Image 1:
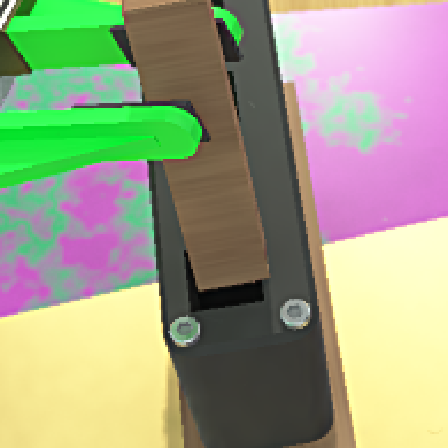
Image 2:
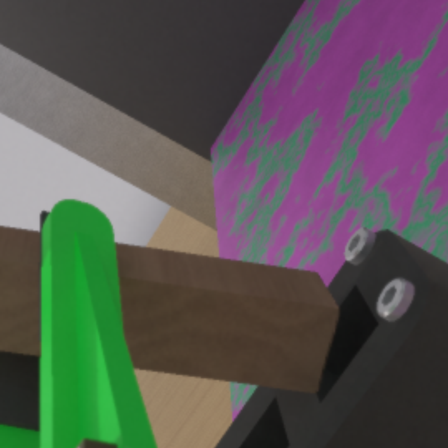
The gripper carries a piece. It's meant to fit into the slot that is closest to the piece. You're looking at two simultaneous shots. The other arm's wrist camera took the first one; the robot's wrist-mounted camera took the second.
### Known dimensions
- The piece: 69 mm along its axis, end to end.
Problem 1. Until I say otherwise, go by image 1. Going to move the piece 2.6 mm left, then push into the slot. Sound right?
Not yet. Tilt the piece's back end 20.1° closer to the camera, pivoting on its tip. Then make that move, and slide it straight in.

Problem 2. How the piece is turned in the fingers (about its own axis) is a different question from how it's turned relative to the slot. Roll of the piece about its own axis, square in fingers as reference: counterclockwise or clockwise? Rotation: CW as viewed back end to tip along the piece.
Counterclockwise

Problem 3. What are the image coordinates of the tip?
(232, 264)

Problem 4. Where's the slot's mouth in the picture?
(223, 275)

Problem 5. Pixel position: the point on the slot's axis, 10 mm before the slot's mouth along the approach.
(217, 252)

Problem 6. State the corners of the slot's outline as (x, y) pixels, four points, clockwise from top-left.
(183, 250), (256, 239), (264, 301), (190, 312)

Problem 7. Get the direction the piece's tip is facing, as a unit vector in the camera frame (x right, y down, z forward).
[0.10, 0.77, 0.63]

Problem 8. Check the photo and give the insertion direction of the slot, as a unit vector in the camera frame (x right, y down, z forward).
[0.00, 0.52, 0.86]

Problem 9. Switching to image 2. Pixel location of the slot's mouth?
(338, 342)

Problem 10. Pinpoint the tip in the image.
(319, 331)

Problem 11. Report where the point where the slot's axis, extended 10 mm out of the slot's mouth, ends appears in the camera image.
(290, 316)

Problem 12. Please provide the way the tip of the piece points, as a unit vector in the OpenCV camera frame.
[0.99, 0.14, 0.08]

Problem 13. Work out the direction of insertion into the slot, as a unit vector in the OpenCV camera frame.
[0.87, 0.46, 0.16]

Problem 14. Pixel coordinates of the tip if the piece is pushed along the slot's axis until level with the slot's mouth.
(333, 338)

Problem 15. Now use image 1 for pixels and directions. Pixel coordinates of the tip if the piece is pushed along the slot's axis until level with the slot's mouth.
(234, 271)

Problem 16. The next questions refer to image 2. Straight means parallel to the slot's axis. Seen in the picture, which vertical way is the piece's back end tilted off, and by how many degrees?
Down, 19.7°

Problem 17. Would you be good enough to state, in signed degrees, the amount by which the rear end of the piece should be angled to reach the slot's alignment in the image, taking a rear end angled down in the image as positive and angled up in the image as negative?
-19.7°
